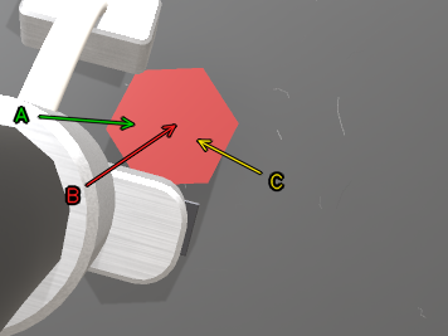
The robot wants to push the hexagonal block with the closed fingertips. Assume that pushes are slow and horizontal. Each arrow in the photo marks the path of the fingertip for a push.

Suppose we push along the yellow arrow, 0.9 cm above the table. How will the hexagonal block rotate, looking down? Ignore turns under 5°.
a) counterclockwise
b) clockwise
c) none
c
